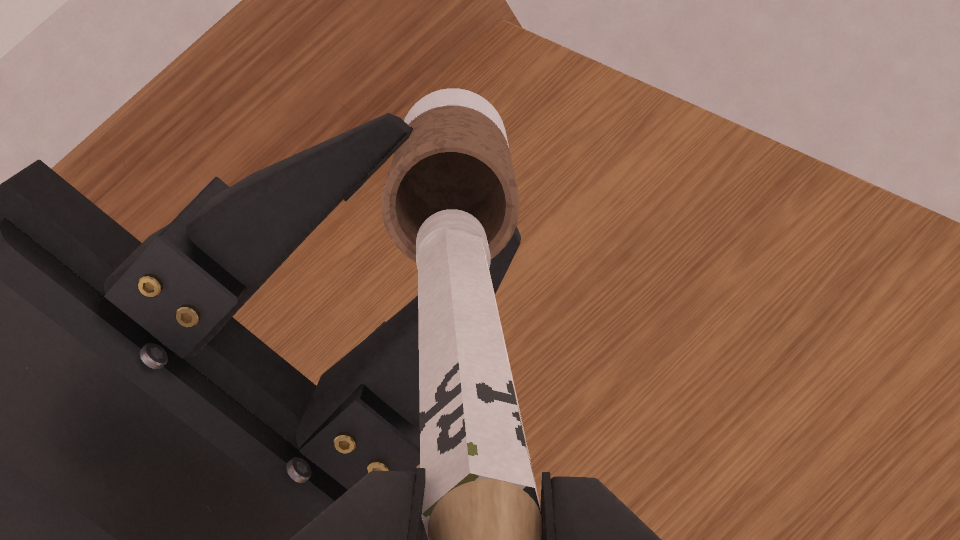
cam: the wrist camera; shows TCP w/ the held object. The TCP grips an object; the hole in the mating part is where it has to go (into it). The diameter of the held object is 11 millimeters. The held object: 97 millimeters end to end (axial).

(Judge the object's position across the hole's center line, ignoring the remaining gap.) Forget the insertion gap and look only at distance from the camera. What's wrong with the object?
Too far from the camera.
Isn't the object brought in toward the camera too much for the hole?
No
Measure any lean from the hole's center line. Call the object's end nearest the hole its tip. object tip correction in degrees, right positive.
3
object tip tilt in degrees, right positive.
-3
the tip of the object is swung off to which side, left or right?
left
